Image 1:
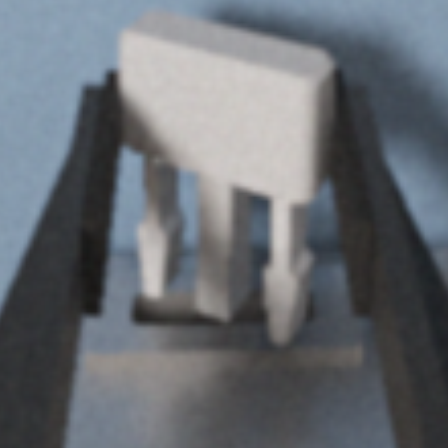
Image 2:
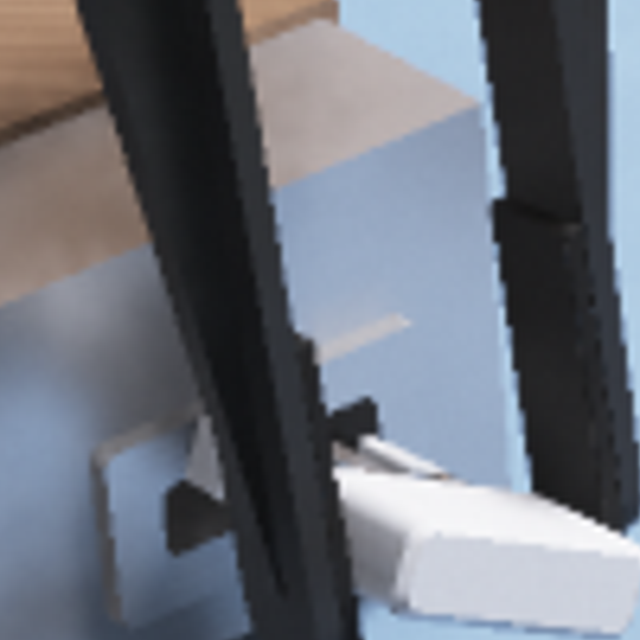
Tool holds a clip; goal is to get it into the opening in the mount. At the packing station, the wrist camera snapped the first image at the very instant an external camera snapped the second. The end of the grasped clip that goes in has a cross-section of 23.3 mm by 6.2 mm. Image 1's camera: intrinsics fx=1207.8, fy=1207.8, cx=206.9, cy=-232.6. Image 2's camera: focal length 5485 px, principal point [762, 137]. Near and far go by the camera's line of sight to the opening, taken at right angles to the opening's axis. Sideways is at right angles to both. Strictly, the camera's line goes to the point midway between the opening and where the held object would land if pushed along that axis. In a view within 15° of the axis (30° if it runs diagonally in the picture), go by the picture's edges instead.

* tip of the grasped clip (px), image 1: [223, 304]
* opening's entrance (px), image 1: [223, 307]
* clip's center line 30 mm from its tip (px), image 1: [224, 103]
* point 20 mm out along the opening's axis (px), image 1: [219, 168]
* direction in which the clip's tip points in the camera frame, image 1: [0.00, 0.96, 0.27]
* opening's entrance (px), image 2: [273, 475]
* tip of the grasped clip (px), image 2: [283, 460]
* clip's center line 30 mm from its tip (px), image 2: [471, 554]
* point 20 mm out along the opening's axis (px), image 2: [403, 558]
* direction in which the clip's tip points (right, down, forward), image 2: [-0.62, -0.24, 0.75]
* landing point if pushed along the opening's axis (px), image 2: [269, 451]
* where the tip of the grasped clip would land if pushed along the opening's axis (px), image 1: [224, 319]
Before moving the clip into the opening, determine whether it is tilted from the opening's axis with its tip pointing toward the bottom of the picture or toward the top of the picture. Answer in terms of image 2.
down
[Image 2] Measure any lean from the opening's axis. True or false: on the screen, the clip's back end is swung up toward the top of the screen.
True
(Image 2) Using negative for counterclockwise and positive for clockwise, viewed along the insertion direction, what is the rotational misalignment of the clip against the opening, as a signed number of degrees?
+28°
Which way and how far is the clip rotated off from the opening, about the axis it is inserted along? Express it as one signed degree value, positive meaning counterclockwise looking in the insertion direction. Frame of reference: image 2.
-28°
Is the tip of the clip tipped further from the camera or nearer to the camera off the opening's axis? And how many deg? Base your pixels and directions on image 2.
further, 6°
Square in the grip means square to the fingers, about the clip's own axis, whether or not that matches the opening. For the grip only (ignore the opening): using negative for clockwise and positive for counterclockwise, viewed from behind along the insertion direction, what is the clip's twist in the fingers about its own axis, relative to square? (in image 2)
-28°
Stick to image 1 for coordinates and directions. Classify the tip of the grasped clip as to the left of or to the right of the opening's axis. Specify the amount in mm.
right, 0.1 mm
